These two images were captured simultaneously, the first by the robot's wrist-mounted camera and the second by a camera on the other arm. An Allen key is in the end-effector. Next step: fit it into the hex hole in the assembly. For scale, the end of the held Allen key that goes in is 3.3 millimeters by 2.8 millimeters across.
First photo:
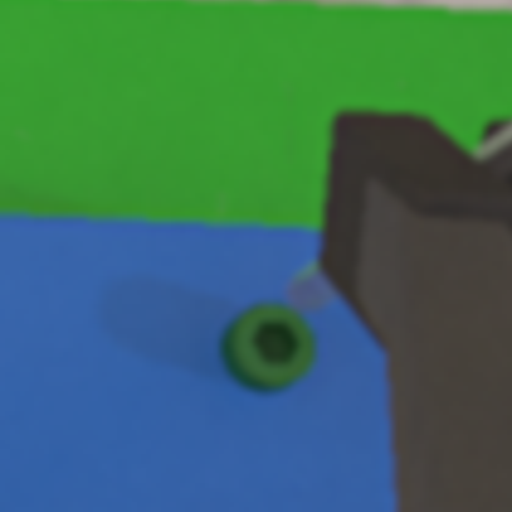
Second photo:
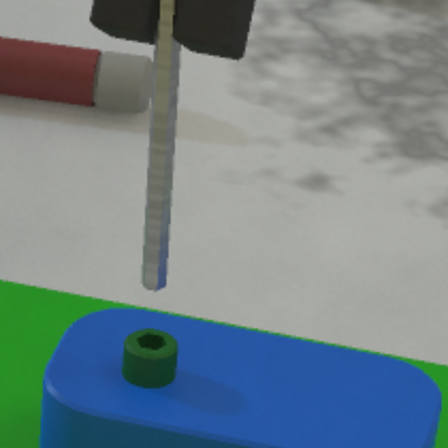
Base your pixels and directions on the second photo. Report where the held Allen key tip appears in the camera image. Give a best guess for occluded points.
(153, 285)
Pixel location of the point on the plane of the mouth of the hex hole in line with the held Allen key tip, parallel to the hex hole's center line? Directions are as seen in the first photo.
(273, 316)
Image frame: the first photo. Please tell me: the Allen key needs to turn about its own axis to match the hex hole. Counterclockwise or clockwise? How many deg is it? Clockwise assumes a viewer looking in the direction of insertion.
Can't tell exactly from this view: probably between 7° clockwise and 22° counterclockwise. I'd look again from closer, or from another side.
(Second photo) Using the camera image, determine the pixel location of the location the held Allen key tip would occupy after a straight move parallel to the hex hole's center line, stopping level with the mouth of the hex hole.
(147, 350)
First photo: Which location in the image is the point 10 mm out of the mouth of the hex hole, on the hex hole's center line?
(308, 320)
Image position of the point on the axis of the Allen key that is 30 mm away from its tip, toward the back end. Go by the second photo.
(166, 66)
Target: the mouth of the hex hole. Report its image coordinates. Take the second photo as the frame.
(151, 341)
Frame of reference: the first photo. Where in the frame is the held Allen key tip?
(303, 294)
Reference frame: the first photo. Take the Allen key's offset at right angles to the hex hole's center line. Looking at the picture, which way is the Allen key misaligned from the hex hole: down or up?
Up
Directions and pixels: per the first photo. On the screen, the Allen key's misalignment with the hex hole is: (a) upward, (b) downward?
(a) upward
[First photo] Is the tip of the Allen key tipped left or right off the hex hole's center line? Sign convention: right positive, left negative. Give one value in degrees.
-2
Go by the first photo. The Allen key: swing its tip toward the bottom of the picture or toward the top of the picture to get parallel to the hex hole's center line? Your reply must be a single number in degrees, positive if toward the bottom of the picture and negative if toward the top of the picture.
0
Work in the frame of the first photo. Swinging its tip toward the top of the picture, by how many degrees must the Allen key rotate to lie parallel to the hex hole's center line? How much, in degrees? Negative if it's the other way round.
0
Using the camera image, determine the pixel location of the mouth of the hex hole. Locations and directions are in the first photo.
(276, 342)
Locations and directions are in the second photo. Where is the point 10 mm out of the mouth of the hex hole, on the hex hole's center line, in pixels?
(157, 274)
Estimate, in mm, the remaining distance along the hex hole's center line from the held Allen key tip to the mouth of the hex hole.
10 mm
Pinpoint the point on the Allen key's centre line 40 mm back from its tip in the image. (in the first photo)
(484, 175)
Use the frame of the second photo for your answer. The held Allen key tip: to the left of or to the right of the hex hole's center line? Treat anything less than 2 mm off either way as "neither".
neither
